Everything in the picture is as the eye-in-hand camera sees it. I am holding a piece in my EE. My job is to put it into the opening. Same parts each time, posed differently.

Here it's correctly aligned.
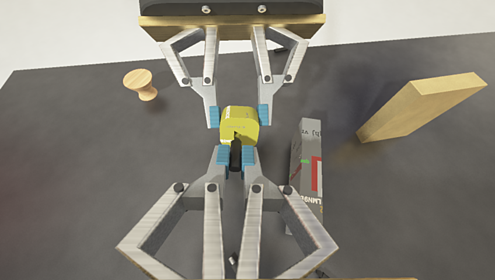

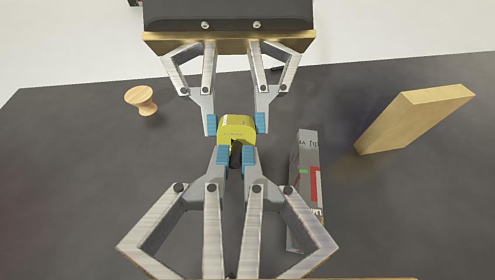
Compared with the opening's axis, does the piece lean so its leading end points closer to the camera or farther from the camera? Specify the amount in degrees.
5° farther

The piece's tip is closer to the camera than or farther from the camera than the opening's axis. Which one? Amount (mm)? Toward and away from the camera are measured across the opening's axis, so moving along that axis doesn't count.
1.6 mm closer

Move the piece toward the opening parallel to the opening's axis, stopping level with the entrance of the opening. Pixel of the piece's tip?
[237, 140]

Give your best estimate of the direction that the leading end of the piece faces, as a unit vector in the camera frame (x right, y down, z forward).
[0.01, -0.49, 0.87]

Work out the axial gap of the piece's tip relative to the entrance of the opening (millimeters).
1.3

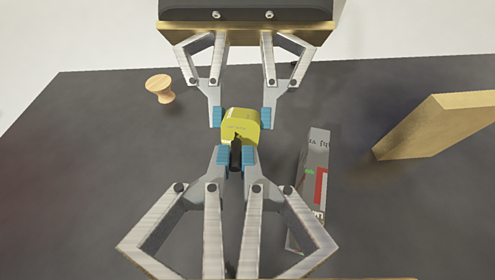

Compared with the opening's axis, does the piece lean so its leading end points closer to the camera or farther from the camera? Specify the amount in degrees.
2° closer

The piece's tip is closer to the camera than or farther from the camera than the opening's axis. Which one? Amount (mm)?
0.0 mm

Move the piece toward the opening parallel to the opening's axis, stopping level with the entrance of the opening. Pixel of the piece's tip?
[237, 135]

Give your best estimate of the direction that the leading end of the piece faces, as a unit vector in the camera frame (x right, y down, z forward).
[-0.02, -0.65, 0.76]

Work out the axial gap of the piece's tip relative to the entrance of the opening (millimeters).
3.5

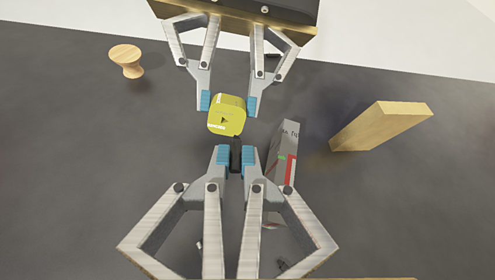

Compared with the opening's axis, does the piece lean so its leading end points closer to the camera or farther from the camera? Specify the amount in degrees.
9° closer

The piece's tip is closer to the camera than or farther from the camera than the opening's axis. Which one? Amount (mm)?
0.4 mm farther

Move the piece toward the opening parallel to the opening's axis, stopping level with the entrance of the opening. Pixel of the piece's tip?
[236, 122]

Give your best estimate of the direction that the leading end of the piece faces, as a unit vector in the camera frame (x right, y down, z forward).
[-0.03, -0.75, 0.66]

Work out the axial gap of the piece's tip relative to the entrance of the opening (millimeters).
16.7

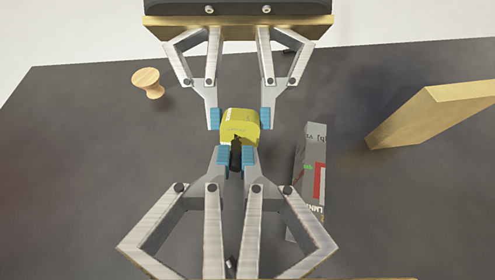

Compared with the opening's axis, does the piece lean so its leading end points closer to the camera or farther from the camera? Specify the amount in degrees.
1° farther

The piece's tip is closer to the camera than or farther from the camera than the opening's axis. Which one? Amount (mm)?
0.1 mm farther

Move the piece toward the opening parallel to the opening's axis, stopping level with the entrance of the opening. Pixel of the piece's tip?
[236, 137]

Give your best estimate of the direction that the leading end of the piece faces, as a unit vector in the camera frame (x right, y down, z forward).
[-0.02, -0.65, 0.76]

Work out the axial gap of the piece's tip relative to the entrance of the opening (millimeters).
0.9

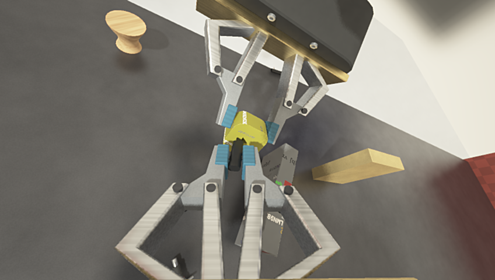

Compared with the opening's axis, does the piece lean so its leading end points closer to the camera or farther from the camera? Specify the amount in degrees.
3° farther

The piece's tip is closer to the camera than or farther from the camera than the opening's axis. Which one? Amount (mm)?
2.2 mm closer

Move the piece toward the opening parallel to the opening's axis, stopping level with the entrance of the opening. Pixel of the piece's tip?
[238, 138]

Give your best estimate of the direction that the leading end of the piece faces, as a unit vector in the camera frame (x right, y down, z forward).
[0.06, -0.61, 0.79]

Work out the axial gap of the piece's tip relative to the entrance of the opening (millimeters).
0.3
